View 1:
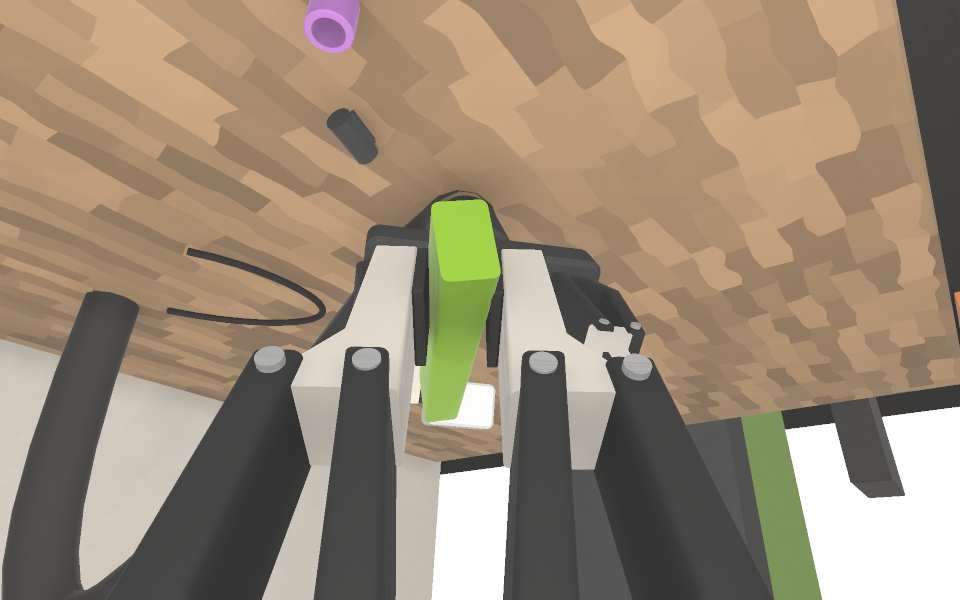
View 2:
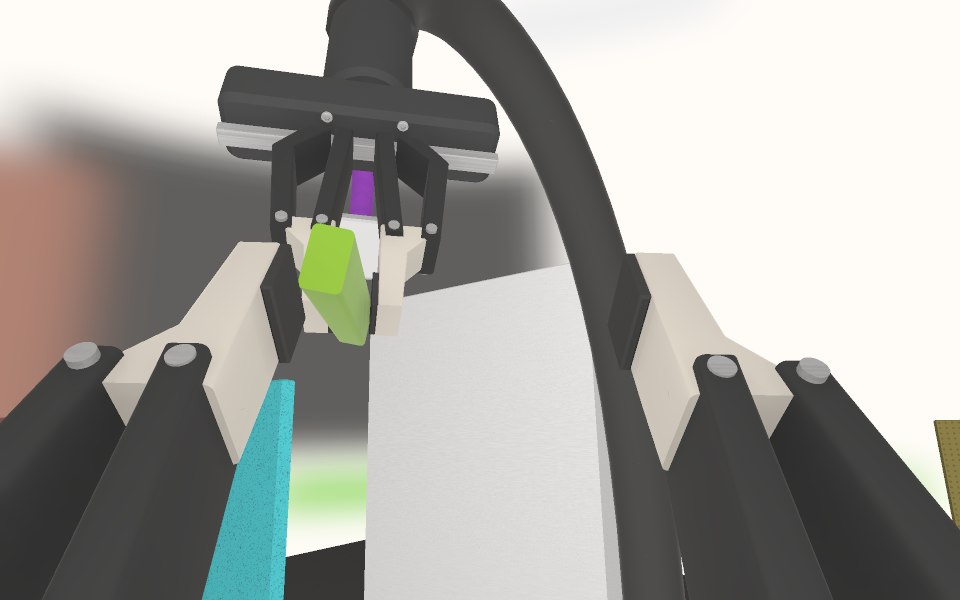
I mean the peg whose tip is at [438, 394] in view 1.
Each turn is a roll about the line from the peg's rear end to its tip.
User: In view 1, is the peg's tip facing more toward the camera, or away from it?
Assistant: away

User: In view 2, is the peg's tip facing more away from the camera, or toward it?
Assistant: toward

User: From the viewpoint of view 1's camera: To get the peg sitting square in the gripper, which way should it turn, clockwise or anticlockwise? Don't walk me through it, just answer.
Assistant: clockwise
